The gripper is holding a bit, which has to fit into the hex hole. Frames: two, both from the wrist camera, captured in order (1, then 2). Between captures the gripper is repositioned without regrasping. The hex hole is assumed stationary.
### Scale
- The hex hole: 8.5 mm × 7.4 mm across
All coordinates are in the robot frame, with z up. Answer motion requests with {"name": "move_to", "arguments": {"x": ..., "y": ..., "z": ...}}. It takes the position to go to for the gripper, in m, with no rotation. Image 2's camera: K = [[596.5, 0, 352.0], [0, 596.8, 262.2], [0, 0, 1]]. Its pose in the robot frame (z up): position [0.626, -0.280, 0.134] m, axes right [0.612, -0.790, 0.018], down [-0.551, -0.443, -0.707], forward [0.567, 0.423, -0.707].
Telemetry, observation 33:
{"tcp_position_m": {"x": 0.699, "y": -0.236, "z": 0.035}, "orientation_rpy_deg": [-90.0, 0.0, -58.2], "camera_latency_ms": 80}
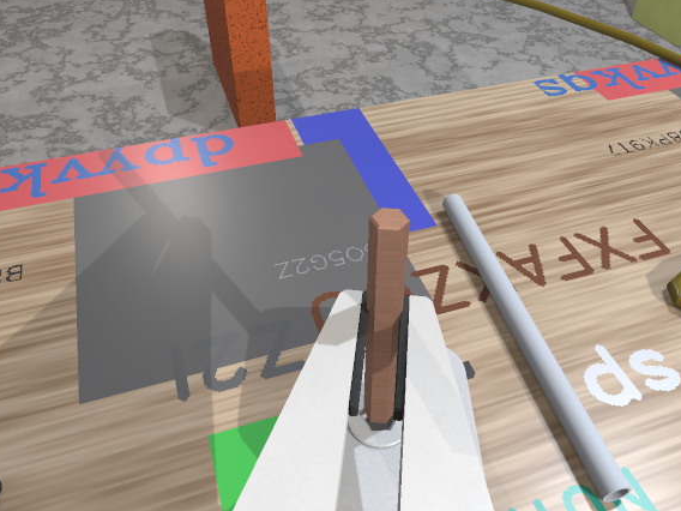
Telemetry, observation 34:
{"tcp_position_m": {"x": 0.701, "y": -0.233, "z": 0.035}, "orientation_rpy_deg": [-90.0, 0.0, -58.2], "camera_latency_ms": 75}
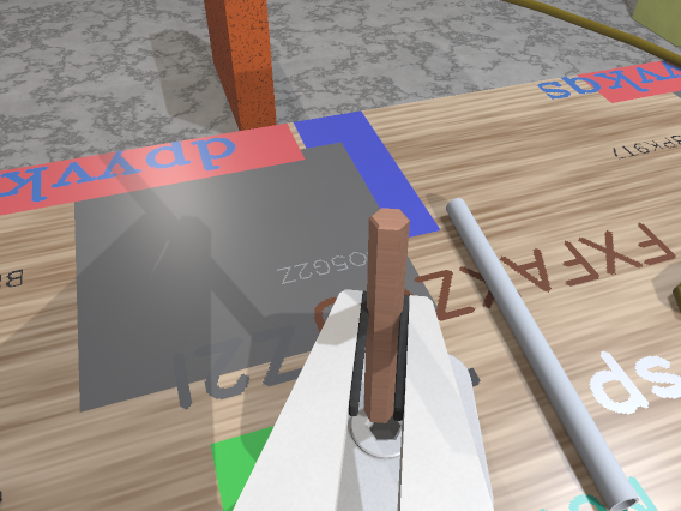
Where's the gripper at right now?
{"x": 0.701, "y": -0.233, "z": 0.035}
